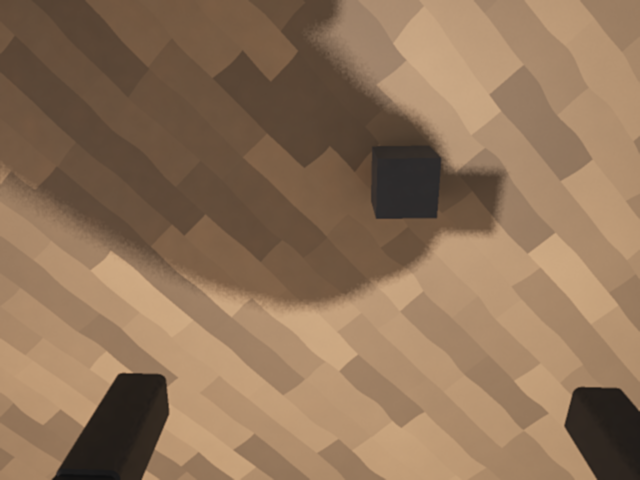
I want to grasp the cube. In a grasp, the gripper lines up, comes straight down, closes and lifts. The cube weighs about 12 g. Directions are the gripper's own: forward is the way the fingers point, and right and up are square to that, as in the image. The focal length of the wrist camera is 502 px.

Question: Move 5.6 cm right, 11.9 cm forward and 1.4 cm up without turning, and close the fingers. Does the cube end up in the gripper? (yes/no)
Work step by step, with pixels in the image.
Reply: Open fingertips: (393, 176) and (582, 182)
Their height above the table: 1.2 cm
Way in: a finger hits the cube at (377, 171).
Answer: no

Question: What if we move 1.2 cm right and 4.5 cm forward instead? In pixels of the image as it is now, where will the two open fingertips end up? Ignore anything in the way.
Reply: (260, 289) and (538, 297)

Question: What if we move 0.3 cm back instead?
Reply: (164, 404) and (573, 416)
